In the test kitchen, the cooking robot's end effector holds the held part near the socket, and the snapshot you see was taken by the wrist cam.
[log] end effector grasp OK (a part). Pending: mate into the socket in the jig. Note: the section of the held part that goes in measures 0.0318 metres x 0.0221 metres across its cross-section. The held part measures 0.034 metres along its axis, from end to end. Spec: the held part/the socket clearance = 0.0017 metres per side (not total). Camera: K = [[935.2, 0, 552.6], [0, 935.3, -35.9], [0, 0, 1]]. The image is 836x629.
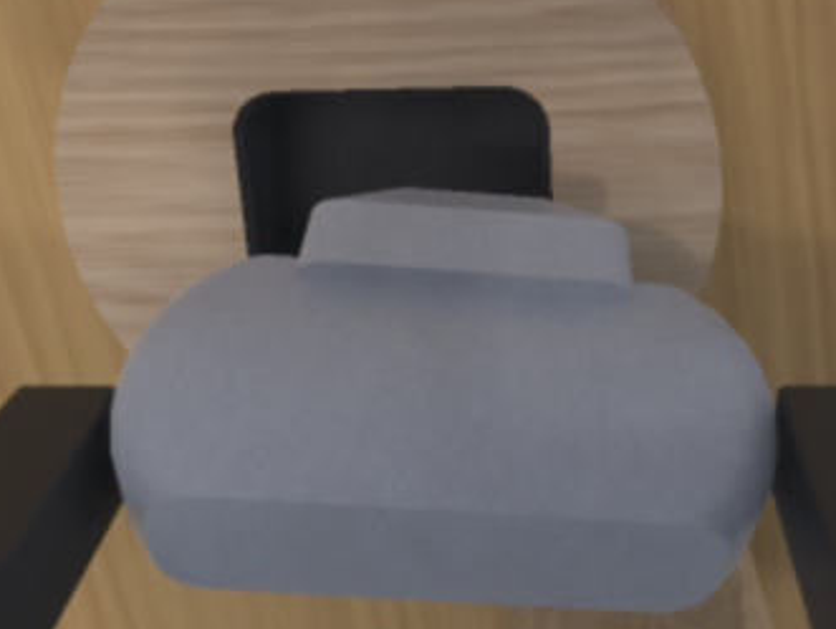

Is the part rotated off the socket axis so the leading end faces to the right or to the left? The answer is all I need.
left
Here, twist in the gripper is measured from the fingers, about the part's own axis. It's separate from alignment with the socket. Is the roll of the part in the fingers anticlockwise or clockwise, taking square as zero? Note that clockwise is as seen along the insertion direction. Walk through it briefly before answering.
Across its leading end, its midline runs from (391, 225) to (549, 237)
Square in the fingers, that would run from (391, 231) to (550, 231)
So it's rolled about 6° clockwise
So: clockwise
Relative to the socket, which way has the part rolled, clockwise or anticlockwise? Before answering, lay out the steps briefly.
Across its leading end, its midline runs from (391, 225) to (549, 237)
Matched to the socket, that would run from (391, 233) to (550, 230)
So it's rolled about 8° clockwise
So: clockwise
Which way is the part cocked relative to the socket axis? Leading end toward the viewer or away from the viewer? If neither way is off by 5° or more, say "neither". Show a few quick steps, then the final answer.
If it were straight, the part would be seen about 31° from end-on
It's seen about 49° from end-on
Its rear end leans 49 - 31 = 18° away from the viewer, so its leading end points toward the viewer
So: toward
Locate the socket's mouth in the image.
(395, 196)
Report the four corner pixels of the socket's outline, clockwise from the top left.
(236, 99), (540, 92), (547, 289), (260, 294)
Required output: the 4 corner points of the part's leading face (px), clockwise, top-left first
(392, 186), (556, 199), (544, 273), (390, 262)
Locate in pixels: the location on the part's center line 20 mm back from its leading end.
(455, 399)
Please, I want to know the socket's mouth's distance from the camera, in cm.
11.6 cm
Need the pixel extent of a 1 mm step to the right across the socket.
8.4
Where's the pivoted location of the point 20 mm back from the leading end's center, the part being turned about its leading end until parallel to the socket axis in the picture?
(449, 346)
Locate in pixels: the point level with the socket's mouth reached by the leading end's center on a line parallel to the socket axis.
(476, 199)
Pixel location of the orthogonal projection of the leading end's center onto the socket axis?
(384, 228)
